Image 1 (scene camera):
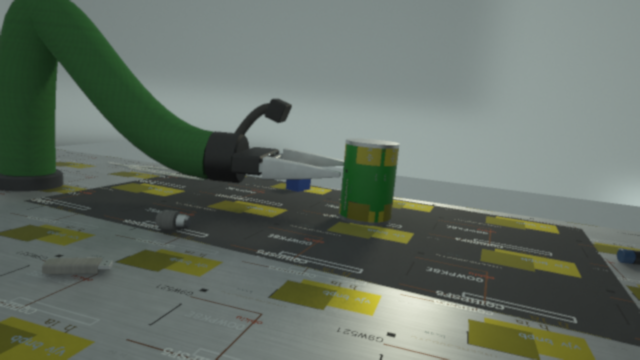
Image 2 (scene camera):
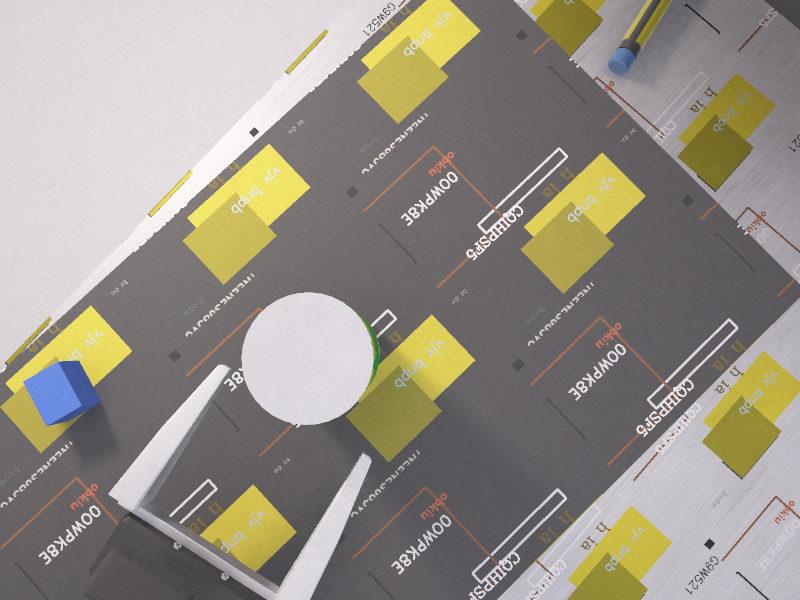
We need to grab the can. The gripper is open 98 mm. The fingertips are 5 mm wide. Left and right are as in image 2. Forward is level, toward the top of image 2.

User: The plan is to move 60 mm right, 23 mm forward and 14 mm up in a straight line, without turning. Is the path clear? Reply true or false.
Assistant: false
